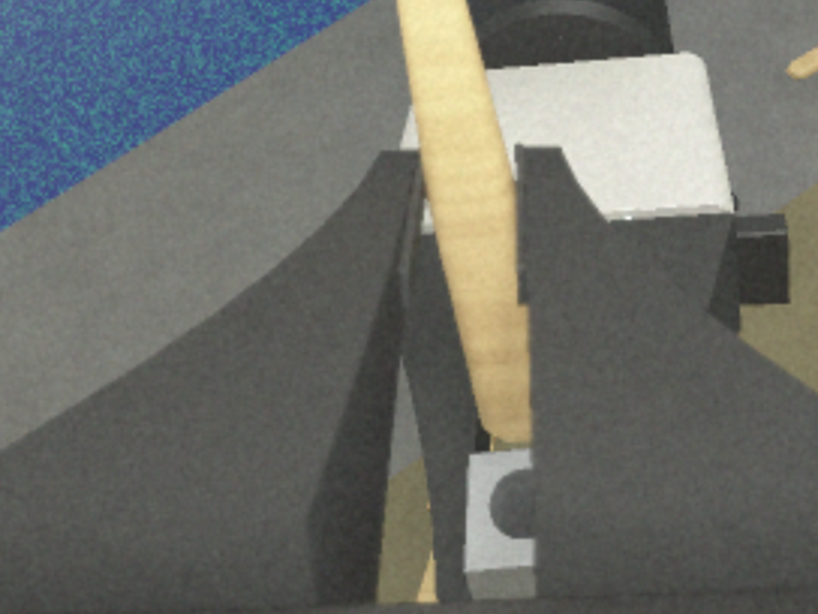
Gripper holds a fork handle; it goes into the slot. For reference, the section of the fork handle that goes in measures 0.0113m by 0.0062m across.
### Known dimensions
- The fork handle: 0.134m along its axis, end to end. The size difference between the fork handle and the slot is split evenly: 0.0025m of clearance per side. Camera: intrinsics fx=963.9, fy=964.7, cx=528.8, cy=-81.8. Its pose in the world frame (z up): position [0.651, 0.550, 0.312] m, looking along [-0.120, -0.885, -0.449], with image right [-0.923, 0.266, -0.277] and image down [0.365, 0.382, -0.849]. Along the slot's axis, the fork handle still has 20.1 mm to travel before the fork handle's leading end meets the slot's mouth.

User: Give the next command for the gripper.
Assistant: It's lined up and straight, so slide it straight in.
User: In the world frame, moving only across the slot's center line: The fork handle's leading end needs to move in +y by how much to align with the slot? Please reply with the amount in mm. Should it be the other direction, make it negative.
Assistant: -1.0
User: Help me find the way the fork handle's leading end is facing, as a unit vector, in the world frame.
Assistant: [0.14, -0.05, -0.99]
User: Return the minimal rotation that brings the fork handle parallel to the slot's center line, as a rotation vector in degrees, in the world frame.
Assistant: [0, 0, 0]
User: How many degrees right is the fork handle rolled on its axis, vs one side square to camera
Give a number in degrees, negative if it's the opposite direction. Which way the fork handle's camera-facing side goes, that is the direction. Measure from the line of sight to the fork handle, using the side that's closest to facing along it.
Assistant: -11
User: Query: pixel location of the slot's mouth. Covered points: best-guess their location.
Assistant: (539, 501)
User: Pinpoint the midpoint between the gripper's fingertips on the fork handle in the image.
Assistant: (471, 161)
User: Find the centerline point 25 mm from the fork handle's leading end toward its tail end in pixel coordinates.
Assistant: (498, 317)
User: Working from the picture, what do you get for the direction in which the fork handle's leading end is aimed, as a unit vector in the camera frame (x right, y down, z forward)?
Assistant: [0.13, 0.87, 0.48]
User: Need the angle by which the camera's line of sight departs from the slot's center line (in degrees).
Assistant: 31
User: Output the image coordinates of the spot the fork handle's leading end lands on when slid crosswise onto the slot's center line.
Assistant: (522, 423)
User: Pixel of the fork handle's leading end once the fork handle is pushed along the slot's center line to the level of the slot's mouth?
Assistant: (539, 507)
